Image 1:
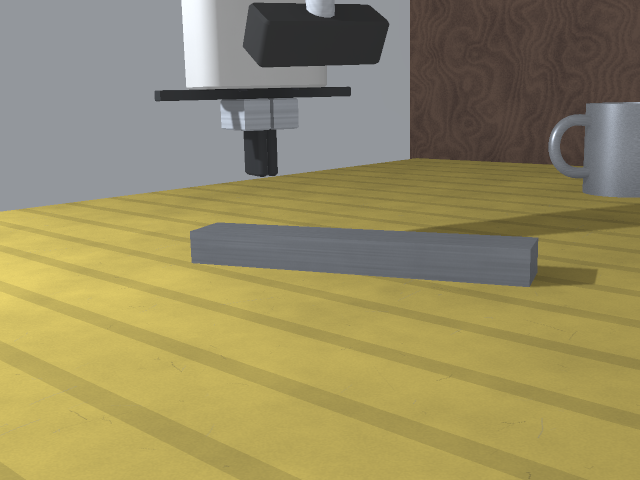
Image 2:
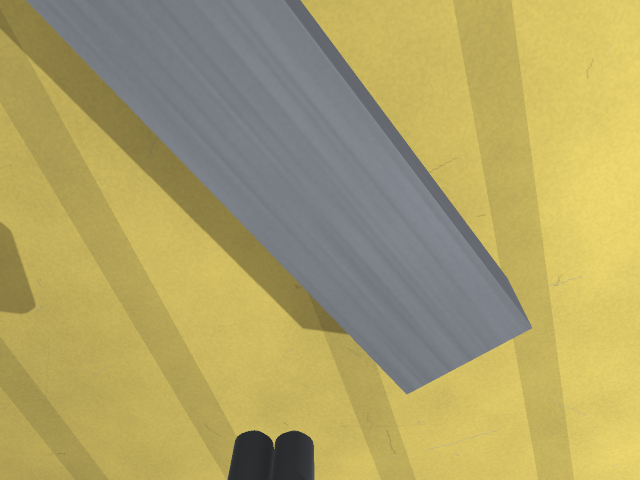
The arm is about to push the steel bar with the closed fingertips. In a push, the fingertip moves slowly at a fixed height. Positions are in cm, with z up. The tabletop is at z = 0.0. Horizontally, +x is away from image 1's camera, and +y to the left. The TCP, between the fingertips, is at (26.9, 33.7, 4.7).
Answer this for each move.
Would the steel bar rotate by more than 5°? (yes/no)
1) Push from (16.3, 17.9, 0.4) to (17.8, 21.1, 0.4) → no
